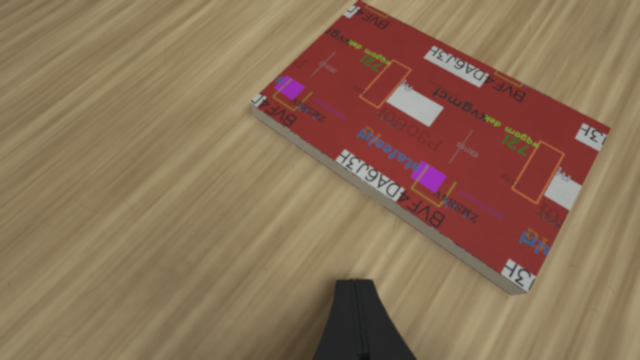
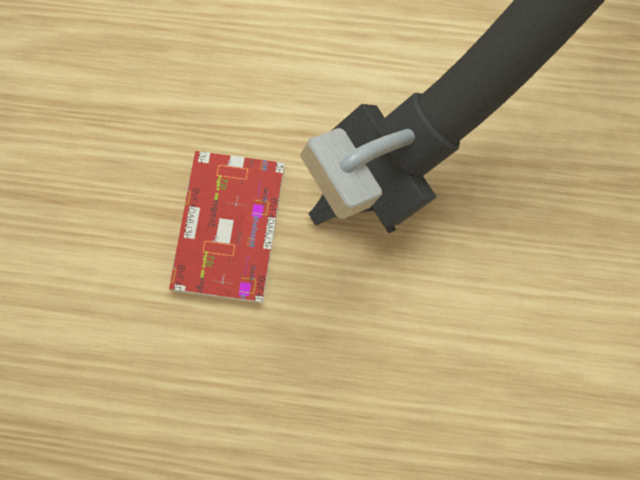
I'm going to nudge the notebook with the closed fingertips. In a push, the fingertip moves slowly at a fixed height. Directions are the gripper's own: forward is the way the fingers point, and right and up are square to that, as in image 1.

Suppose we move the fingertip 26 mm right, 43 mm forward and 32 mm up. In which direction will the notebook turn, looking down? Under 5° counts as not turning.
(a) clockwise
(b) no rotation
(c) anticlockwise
b

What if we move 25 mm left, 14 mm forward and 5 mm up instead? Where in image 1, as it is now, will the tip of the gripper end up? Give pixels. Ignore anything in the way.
(295, 252)

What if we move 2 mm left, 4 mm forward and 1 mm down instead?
(348, 279)
